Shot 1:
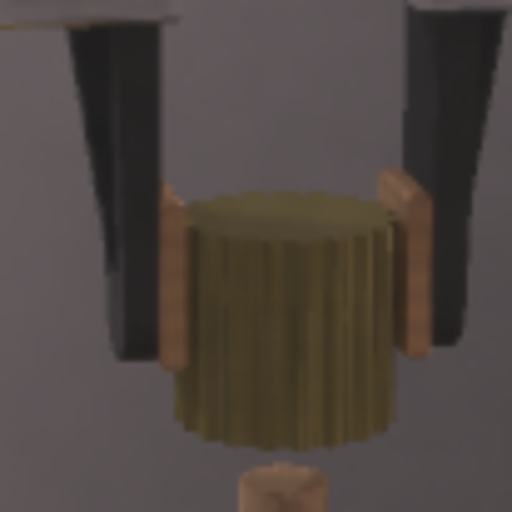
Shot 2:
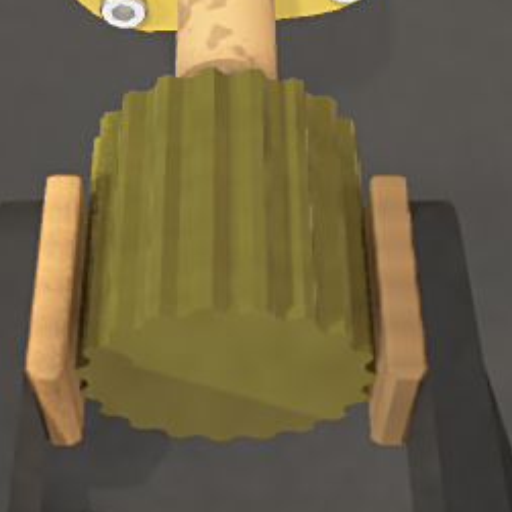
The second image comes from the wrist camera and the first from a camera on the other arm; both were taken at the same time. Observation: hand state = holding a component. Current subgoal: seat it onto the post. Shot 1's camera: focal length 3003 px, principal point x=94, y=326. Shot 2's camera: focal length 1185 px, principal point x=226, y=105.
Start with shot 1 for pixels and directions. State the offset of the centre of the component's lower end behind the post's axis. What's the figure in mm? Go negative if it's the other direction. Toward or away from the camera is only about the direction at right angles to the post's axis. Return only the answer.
0

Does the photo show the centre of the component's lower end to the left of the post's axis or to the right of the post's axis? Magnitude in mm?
0 mm
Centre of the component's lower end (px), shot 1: x=284, y=418
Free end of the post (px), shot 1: x=283, y=479
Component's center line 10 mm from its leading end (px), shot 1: x=285, y=305
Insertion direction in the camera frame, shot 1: [0.01, 0.96, 0.27]
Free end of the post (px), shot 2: x=226, y=92
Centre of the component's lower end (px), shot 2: x=226, y=151
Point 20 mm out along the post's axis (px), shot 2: x=226, y=331
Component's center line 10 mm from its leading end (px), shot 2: x=226, y=271
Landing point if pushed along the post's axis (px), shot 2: x=226, y=92
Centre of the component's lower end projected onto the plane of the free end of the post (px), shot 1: x=283, y=479
